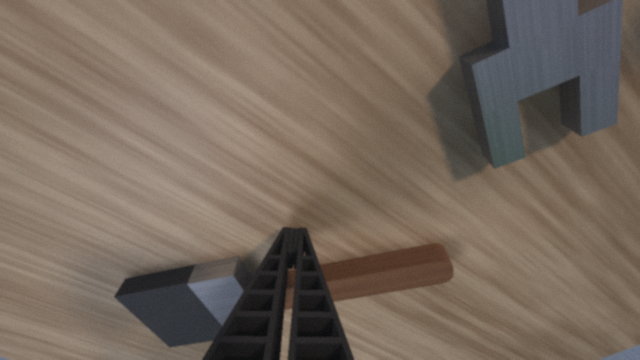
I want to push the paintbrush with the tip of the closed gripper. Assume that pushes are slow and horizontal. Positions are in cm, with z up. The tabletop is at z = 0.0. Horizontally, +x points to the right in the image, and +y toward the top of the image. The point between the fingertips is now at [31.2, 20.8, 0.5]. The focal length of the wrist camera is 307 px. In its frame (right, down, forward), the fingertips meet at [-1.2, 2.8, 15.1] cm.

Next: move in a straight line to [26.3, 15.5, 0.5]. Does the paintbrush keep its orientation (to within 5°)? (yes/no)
no

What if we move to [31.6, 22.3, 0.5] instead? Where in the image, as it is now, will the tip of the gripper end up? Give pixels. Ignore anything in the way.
[303, 212]
